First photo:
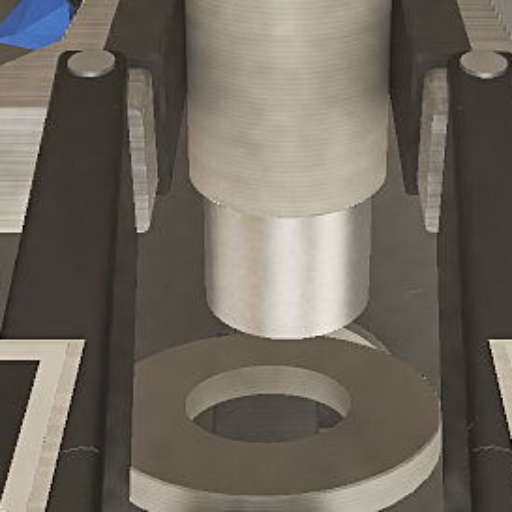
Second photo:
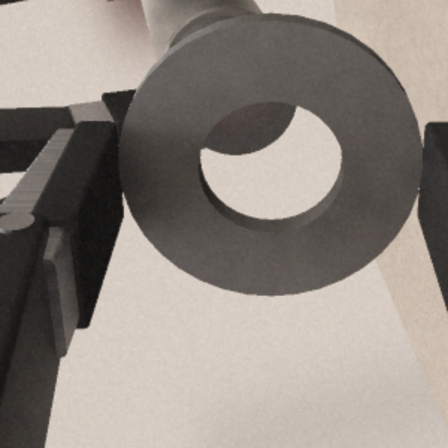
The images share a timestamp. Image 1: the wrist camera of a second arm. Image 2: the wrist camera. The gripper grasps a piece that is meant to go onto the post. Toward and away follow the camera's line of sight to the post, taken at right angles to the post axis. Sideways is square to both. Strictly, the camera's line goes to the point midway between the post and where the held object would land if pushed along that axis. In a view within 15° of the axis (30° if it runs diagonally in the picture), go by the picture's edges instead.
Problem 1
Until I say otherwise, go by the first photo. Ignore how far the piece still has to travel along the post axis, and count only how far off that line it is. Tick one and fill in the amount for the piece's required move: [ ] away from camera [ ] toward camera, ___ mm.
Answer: Toward camera, 2.0 mm
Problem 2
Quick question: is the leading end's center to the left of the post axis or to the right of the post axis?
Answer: left
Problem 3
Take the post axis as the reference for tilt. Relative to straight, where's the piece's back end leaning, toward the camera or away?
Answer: It's leaning toward the camera.
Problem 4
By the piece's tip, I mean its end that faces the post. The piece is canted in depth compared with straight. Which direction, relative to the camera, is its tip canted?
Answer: Away from the camera
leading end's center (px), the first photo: (268, 401)
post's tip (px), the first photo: (287, 290)
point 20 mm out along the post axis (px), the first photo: (287, 413)
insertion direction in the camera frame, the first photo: [0.01, -0.95, -0.31]
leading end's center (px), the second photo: (271, 157)
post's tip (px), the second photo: (239, 101)
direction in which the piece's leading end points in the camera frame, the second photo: [-0.02, -0.46, 0.89]
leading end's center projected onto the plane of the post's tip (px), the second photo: (250, 113)
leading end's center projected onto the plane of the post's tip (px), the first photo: (267, 282)
